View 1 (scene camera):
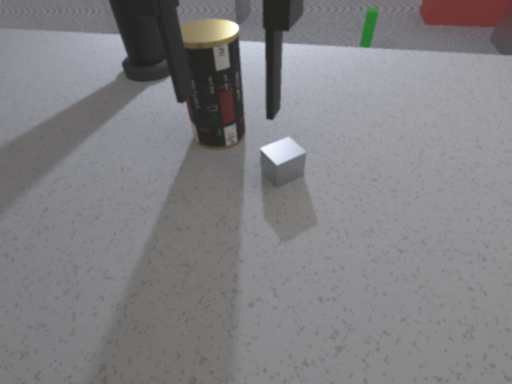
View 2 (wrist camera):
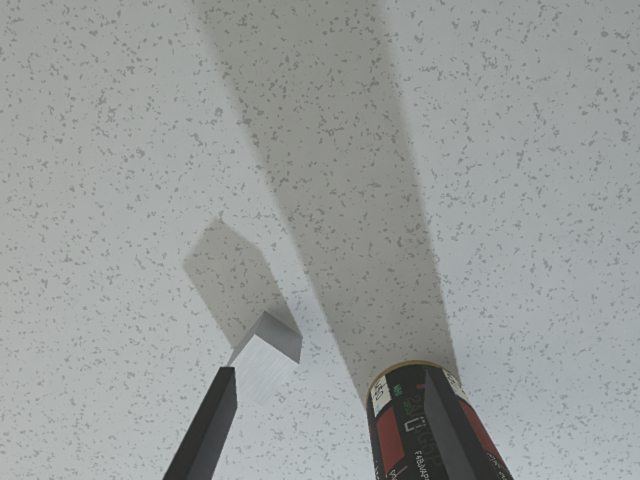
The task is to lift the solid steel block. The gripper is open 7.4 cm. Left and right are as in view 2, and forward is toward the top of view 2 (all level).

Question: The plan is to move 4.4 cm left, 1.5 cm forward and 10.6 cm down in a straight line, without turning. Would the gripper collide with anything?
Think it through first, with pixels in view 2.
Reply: Path of the gripper's tip: (330, 387) to (263, 269)
Height above the table: 9.3 cm to -1.4 cm
After 10.1 cm, a finger hits the table at (328, 265).
Answer: Yes
